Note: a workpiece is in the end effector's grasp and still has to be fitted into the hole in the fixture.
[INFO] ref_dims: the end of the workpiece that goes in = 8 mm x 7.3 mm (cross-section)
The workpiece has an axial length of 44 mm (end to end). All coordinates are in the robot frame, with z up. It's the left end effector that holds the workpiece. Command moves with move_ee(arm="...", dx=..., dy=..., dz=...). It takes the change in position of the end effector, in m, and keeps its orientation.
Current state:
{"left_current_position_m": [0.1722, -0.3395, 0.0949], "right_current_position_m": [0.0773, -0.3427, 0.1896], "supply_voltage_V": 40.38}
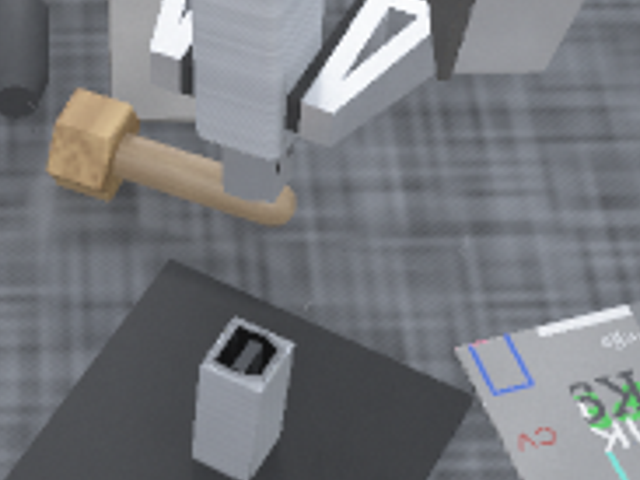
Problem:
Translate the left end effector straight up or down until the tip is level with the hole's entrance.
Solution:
move_ee(arm="left", dx=0.0000, dy=0.0000, dz=-0.0453)
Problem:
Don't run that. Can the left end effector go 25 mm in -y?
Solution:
move_ee(arm="left", dx=0.0000, dy=-0.0250, dz=0.0000)
